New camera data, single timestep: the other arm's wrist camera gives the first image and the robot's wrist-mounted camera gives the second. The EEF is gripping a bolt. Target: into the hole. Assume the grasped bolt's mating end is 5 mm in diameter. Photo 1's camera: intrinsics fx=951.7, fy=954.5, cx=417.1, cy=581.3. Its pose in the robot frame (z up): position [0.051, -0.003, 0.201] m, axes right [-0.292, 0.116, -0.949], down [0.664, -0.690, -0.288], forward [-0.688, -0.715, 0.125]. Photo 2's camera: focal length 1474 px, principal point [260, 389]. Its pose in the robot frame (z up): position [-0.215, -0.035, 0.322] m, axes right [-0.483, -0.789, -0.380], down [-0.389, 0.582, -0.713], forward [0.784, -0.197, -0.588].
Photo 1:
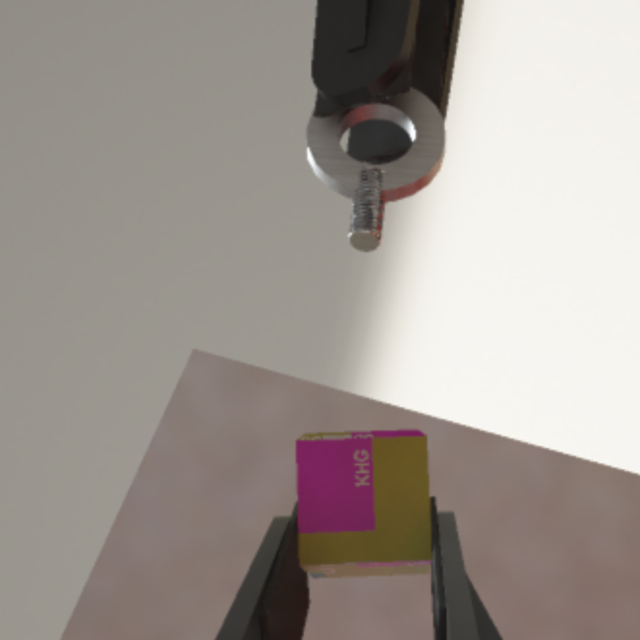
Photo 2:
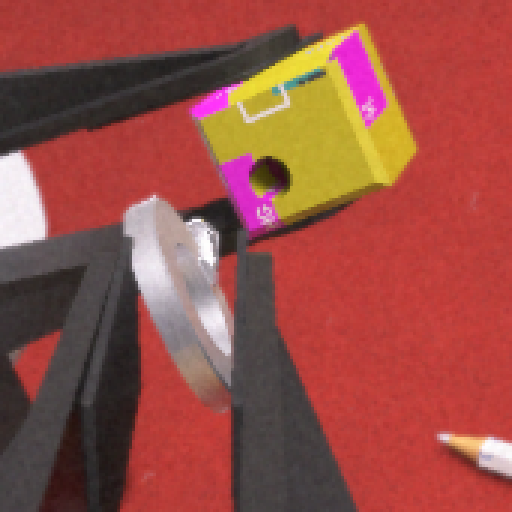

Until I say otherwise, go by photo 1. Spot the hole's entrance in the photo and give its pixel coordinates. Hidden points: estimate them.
[380, 439]
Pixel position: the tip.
[364, 241]
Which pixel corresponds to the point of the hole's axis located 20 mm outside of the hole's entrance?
[375, 307]
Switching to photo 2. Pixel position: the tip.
[197, 240]
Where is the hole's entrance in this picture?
[270, 178]
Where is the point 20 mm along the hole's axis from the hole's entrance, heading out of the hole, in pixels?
[223, 225]
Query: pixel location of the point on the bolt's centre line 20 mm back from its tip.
[189, 307]
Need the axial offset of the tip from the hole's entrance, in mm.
30.5
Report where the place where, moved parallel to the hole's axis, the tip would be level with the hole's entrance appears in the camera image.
[273, 166]
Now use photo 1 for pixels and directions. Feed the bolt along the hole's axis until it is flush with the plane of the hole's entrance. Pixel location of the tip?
[371, 441]
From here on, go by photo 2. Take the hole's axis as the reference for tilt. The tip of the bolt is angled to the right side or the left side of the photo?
It is angled to the left side.
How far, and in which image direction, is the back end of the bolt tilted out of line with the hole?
16.2° to the right
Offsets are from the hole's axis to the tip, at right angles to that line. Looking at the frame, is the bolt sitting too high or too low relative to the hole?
Too high
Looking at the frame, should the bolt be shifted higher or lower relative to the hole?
Lower
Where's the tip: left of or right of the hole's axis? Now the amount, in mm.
0.4 mm right
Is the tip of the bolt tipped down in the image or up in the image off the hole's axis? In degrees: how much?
0.2° up
